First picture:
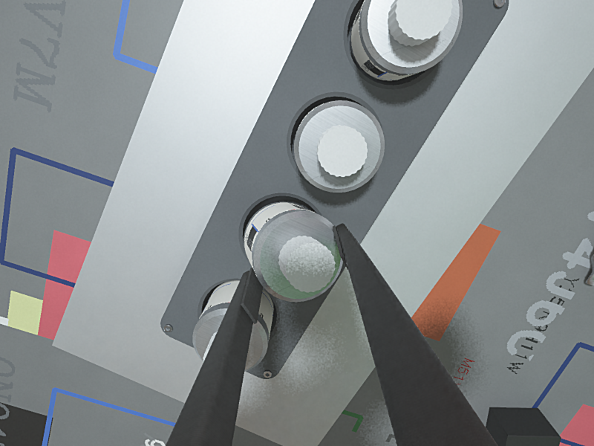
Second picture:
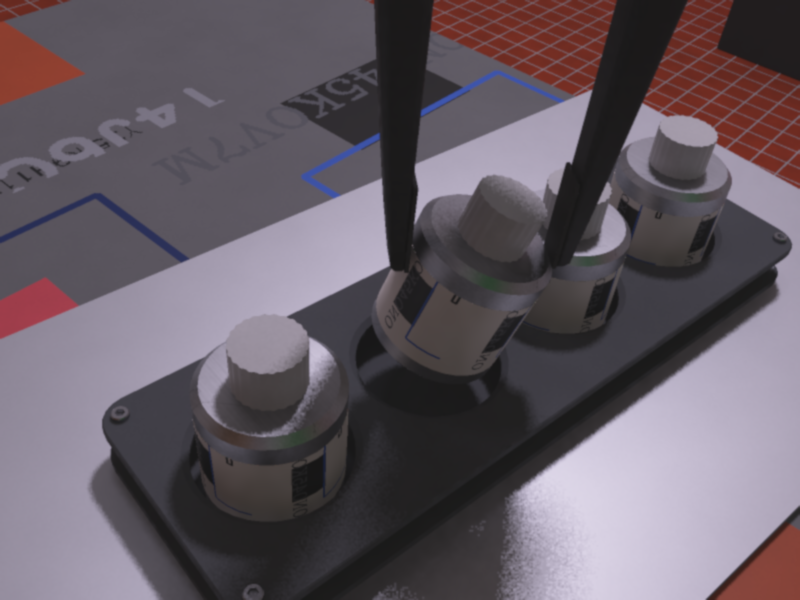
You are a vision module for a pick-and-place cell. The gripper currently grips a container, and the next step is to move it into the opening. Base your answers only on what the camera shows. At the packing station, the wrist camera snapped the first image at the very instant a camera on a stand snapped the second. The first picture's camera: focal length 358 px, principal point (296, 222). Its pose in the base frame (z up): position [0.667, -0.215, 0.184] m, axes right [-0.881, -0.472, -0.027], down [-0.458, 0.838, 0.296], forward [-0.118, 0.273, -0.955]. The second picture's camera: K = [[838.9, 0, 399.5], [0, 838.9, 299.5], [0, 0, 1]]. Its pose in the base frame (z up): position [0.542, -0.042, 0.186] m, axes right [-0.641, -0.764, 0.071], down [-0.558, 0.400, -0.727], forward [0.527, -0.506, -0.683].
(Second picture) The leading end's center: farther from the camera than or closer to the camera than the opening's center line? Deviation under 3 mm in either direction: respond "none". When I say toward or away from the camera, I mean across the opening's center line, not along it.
none

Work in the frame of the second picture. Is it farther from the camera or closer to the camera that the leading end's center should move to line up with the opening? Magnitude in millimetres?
Closer, 1 mm

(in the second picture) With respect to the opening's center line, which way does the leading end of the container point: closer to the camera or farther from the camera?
Closer

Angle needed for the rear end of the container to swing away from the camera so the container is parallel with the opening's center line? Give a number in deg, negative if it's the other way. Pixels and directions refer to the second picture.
-3.2

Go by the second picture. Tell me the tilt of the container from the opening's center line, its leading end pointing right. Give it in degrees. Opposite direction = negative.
-17.6

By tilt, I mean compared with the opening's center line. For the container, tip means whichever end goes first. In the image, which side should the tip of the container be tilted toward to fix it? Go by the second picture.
Right

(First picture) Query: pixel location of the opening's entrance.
(282, 236)

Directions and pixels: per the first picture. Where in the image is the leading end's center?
(280, 238)

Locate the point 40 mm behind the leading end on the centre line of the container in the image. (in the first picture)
(303, 260)

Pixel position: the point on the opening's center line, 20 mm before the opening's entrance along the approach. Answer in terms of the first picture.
(280, 251)

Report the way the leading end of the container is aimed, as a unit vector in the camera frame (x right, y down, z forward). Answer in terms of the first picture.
[-0.25, -0.16, 0.95]

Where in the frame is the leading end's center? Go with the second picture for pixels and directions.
(430, 337)

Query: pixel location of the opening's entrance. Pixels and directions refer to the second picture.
(429, 355)

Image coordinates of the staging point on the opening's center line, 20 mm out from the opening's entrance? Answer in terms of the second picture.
(436, 302)

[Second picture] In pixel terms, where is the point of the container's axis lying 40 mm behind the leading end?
(496, 227)

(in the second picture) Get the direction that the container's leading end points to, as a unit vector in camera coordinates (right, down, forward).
[-0.37, 0.69, 0.62]

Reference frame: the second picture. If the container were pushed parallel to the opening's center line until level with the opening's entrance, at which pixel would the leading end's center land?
(428, 352)

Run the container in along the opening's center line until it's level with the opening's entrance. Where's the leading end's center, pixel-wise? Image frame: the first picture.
(281, 234)

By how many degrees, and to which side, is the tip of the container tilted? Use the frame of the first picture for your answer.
14.4° to the left

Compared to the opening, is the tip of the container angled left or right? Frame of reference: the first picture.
Left.
